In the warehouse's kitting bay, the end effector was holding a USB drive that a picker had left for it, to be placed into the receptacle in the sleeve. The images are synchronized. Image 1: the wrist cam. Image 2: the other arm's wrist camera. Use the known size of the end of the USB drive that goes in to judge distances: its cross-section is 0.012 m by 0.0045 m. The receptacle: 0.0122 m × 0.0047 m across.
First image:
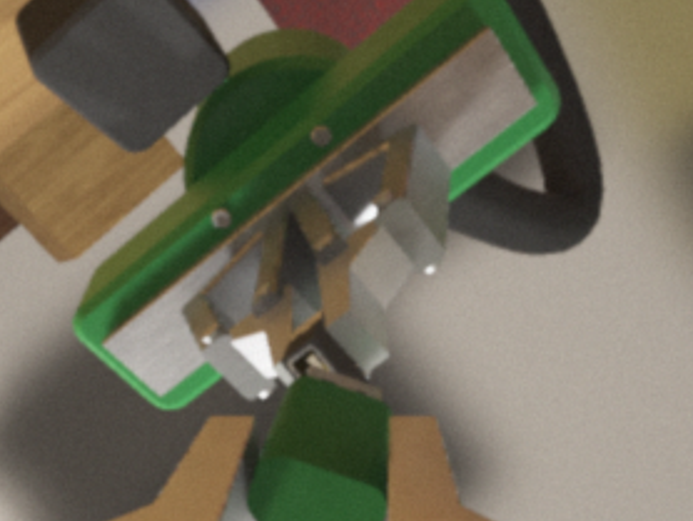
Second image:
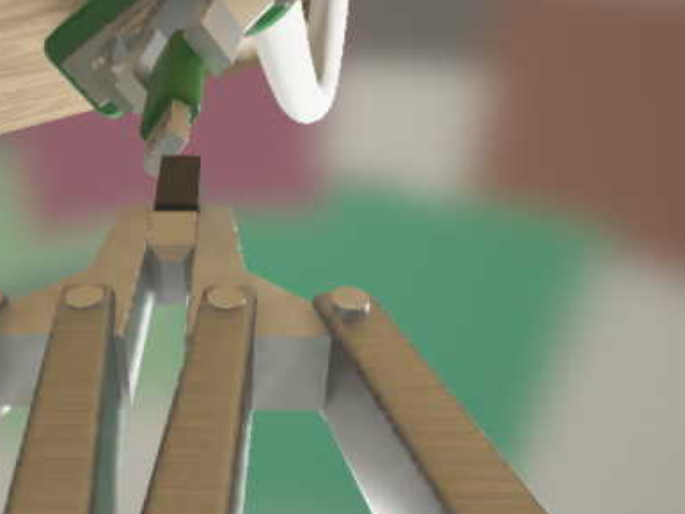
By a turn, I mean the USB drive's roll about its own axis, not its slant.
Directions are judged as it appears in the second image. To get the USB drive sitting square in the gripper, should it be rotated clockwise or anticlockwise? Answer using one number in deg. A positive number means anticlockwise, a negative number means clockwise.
-20
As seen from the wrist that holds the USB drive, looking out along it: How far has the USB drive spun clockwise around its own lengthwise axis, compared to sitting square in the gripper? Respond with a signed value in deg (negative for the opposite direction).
20
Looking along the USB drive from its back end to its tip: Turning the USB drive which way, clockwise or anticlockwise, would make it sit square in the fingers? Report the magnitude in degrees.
Anticlockwise, 20 deg
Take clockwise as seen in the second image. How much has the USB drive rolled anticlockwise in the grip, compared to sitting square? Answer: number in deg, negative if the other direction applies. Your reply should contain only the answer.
20
